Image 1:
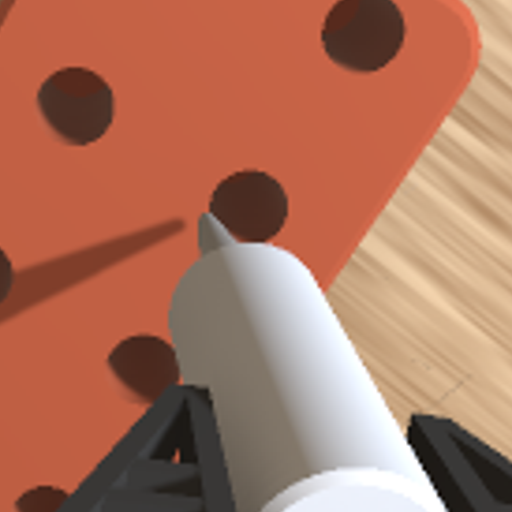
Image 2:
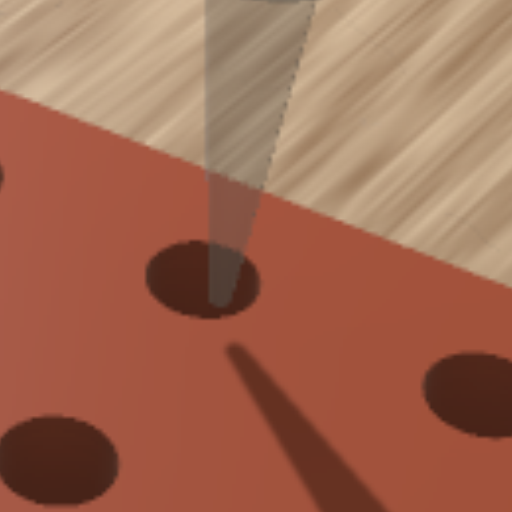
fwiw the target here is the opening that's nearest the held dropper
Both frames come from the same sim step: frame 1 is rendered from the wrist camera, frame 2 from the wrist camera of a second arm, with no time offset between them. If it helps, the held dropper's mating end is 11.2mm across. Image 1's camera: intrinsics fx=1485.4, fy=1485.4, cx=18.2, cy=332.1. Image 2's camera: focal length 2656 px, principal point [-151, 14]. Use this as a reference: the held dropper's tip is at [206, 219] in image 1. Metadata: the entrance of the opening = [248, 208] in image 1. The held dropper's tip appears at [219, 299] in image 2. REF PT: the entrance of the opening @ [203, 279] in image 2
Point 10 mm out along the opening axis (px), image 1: [254, 225]
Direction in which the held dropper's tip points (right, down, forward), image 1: [0.00, -0.35, 0.94]
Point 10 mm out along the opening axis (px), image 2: [211, 205]
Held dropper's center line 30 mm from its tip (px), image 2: [253, 53]
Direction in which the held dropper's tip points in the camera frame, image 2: [-0.03, 0.84, 0.55]
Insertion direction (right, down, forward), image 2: [0.00, 0.81, 0.59]
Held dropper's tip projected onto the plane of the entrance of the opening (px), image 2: [216, 323]
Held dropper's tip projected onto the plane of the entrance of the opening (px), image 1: [205, 214]

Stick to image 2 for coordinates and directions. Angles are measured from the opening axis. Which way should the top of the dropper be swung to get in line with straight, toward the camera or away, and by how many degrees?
Toward the camera, 3°

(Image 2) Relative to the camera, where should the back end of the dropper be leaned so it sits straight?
Toward the camera

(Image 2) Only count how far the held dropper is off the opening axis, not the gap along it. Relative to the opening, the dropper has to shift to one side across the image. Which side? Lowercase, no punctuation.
left

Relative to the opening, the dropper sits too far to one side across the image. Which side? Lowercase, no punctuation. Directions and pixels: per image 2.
right

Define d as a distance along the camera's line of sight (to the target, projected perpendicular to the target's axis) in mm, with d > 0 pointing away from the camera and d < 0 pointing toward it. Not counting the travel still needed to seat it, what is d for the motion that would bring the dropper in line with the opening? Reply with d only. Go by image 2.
6.4

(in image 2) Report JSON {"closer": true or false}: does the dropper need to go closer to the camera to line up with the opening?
{"closer": false}
